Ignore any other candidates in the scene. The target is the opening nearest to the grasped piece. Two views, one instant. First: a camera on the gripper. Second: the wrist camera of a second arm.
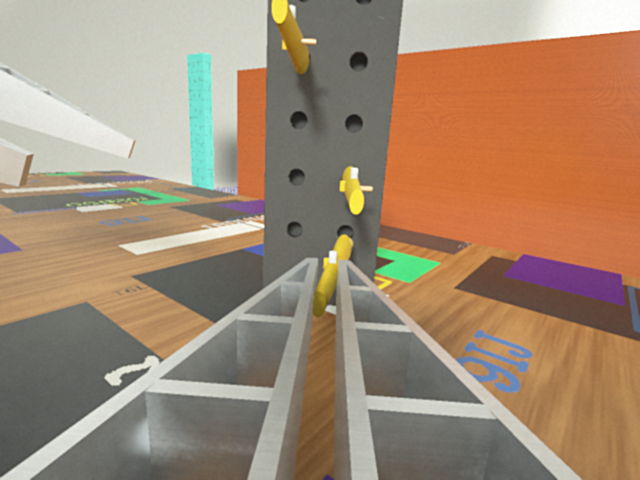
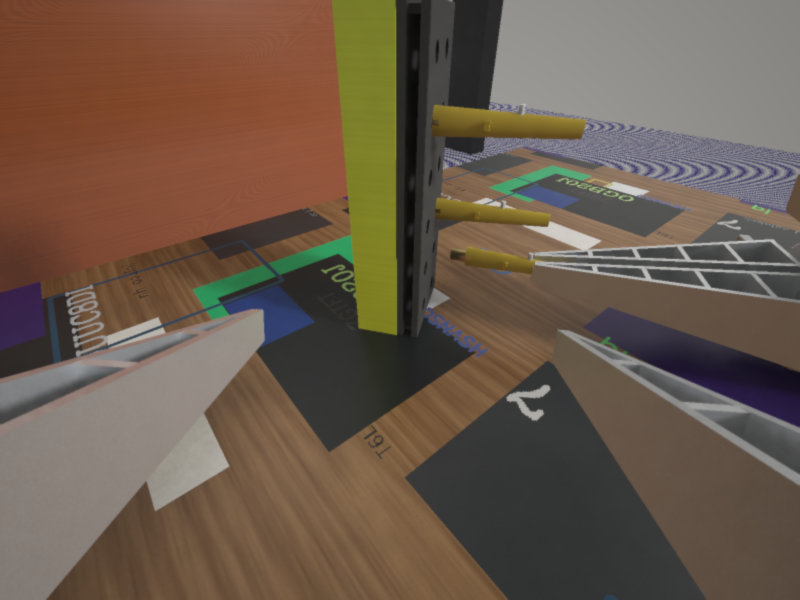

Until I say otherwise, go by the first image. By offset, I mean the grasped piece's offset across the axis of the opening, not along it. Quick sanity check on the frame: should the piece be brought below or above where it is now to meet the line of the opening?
Above
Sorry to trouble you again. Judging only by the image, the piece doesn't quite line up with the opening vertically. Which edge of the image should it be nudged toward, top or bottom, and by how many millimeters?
Top, 2.5 mm
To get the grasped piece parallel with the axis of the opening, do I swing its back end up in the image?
No
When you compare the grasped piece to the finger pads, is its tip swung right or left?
Right
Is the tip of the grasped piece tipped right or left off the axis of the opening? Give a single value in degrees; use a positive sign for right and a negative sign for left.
+7
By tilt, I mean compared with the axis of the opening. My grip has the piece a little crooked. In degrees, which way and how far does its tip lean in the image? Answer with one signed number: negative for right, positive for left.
-7°
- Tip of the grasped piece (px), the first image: [345, 244]
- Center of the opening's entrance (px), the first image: [345, 232]
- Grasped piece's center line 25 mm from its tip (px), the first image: [338, 258]
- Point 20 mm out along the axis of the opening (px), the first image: [346, 244]
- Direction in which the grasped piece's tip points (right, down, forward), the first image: [0.17, -0.22, 0.96]
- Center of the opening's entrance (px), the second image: [433, 247]
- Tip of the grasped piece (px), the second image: [451, 253]
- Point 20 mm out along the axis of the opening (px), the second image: [465, 251]
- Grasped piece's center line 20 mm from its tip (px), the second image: [483, 258]
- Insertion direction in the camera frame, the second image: [-0.97, -0.16, 0.20]
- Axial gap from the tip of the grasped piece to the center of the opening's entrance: 11.5 mm
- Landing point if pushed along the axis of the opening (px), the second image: [433, 251]
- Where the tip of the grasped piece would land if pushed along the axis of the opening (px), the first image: [344, 237]
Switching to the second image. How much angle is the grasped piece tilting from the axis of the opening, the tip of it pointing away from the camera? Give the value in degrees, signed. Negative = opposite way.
+8
